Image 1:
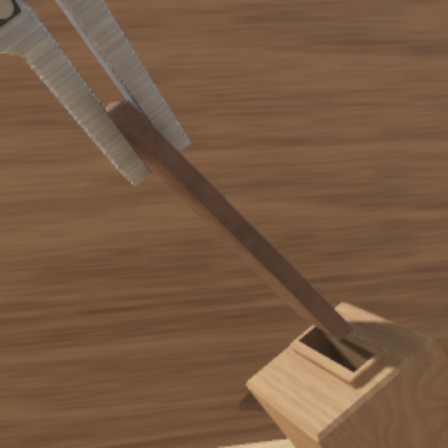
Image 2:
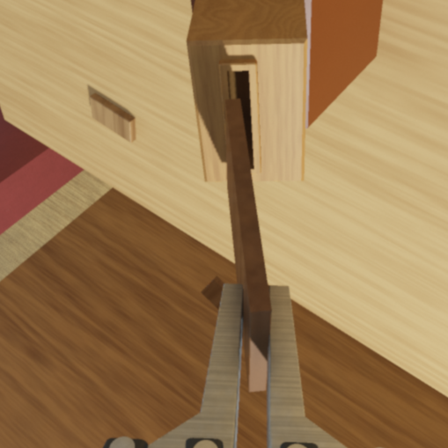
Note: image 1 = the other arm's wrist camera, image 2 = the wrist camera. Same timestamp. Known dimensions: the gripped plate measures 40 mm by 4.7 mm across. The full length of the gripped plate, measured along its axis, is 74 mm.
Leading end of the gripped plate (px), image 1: (324, 321)
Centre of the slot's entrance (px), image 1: (334, 347)
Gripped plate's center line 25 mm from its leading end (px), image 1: (257, 254)
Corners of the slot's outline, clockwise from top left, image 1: (298, 340), (317, 324), (375, 354), (353, 372)
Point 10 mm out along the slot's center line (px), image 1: (312, 317)
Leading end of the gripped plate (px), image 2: (233, 145)
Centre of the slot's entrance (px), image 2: (241, 123)
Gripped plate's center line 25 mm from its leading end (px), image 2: (240, 201)
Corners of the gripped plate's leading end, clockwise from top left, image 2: (224, 99), (240, 98), (240, 185), (226, 186)
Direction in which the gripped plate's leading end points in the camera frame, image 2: [-0.10, -0.68, 0.72]
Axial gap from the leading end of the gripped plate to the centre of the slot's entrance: 5.2 mm
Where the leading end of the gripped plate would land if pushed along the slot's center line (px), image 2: (233, 135)
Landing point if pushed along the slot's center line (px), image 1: (335, 336)
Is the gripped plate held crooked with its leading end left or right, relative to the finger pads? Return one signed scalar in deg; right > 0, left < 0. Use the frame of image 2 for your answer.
-8
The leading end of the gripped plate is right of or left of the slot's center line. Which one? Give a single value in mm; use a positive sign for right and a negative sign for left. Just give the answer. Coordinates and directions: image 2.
-2.3
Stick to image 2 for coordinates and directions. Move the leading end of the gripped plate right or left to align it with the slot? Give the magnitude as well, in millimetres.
2.3 mm right
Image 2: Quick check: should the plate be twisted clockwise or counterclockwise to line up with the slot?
counterclockwise
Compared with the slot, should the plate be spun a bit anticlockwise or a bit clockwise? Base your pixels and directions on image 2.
anticlockwise
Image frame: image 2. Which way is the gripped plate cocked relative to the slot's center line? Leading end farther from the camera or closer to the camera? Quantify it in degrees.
2 degrees closer
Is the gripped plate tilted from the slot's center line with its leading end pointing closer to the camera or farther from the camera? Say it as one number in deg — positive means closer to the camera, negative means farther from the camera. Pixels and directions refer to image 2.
2
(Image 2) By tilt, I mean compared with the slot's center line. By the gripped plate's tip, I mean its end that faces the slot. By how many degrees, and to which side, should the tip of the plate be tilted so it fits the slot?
8° to the right
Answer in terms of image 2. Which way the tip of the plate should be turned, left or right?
It should be turned to the right.
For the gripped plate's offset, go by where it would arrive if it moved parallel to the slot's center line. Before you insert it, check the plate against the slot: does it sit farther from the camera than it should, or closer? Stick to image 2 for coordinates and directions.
Farther
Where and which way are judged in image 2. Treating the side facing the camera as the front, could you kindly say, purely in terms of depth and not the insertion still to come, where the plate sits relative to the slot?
Behind it
